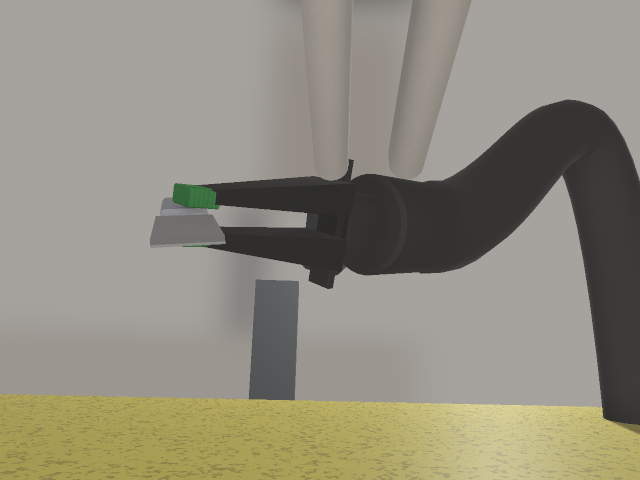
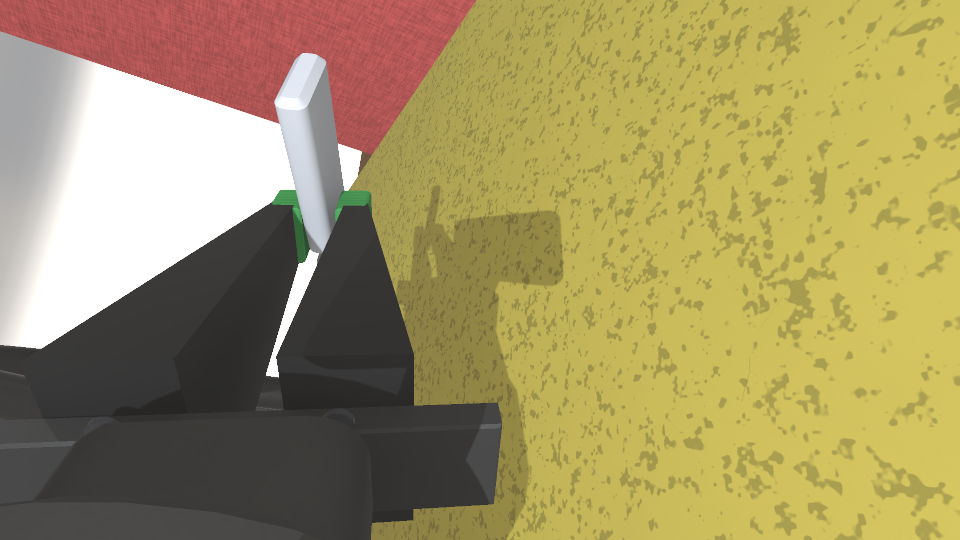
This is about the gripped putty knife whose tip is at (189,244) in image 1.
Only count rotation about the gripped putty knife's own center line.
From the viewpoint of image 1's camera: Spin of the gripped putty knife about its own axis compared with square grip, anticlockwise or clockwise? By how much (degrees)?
anticlockwise, 9°
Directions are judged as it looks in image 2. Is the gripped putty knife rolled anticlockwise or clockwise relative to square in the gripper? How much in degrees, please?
clockwise, 9°
